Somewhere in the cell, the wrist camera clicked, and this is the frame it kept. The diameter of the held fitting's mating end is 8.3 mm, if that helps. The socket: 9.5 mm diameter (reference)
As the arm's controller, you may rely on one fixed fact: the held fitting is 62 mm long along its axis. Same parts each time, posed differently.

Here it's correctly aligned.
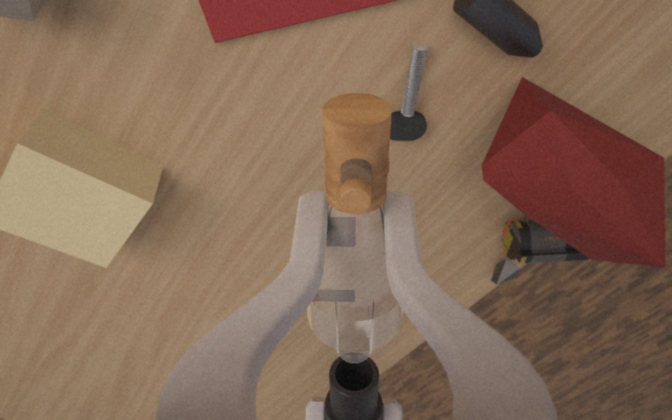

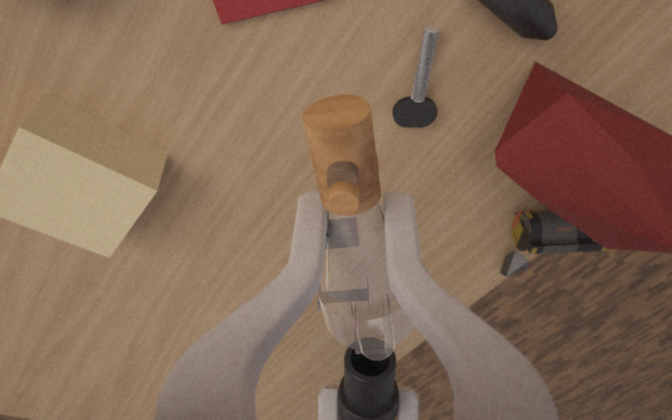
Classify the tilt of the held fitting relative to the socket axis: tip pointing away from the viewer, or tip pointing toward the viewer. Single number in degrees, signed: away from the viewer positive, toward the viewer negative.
1.5

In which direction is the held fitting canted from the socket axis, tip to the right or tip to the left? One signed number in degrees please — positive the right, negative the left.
7.8

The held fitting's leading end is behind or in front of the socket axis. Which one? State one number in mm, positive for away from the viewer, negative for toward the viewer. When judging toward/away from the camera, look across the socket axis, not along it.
1.0
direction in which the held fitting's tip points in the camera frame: [0.16, 0.75, 0.65]
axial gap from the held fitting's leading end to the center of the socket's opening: 4.0 mm

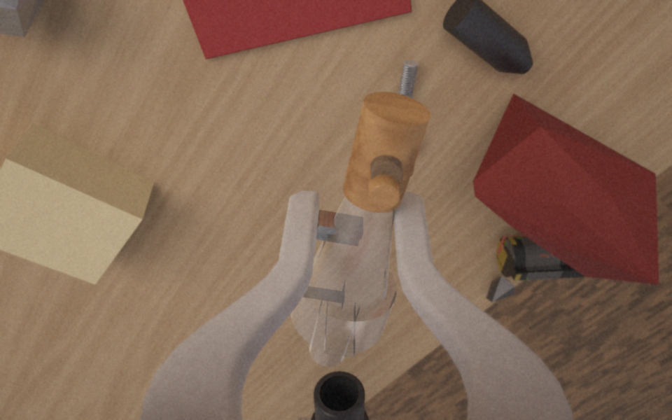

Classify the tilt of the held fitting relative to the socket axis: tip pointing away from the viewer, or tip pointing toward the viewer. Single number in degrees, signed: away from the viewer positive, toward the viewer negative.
0.4

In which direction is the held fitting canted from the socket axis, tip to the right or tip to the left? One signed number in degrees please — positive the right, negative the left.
-11.5

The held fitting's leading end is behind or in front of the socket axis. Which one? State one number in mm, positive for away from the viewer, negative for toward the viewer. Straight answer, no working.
2.8
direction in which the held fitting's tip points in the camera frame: [-0.18, 0.77, 0.61]
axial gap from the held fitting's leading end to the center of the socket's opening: 12.5 mm

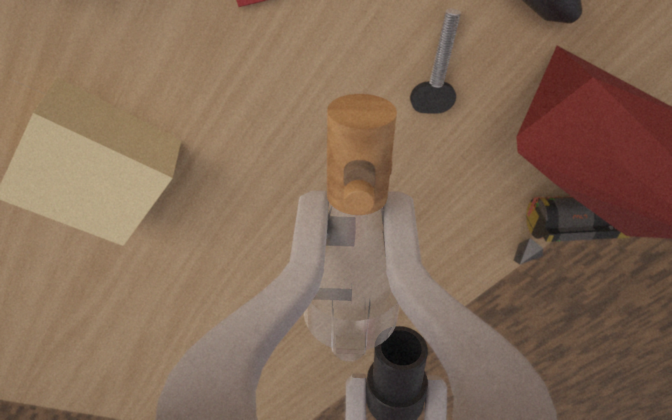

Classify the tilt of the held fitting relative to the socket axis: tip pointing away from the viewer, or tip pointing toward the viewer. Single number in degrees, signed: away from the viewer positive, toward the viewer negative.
-0.8

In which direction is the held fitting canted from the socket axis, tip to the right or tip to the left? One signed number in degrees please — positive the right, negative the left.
-1.9
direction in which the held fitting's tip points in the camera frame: [-0.01, 0.75, 0.66]
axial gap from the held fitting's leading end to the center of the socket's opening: 0.3 mm

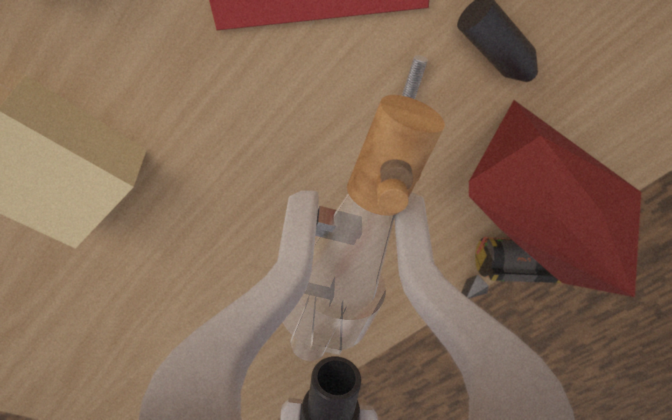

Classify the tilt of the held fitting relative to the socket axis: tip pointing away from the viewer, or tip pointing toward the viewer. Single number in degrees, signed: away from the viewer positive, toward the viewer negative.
-1.6

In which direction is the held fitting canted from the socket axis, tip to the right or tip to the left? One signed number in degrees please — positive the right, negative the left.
-11.1
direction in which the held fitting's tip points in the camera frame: [-0.29, 0.74, 0.61]
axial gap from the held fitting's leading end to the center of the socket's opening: 12.0 mm

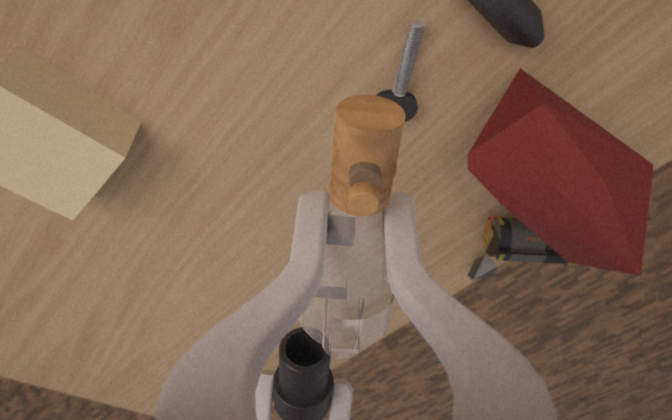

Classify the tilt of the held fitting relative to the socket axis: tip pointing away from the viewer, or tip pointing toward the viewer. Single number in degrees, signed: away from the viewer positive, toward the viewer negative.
0.0

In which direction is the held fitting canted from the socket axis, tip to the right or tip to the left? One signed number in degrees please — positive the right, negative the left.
0.0

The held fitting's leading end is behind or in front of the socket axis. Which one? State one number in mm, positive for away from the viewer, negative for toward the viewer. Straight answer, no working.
0.8
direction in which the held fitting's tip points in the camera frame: [-0.07, 0.74, 0.67]
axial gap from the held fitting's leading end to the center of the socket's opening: 1.9 mm
